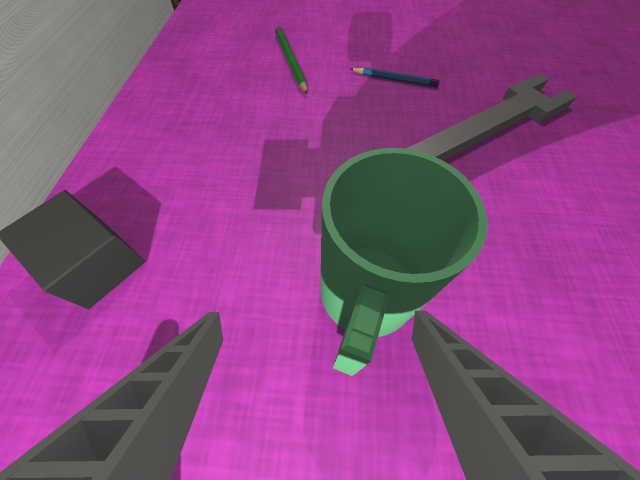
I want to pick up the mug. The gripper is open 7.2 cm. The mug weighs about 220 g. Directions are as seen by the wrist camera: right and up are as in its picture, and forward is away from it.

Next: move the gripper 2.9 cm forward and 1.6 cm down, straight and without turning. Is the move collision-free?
Yes
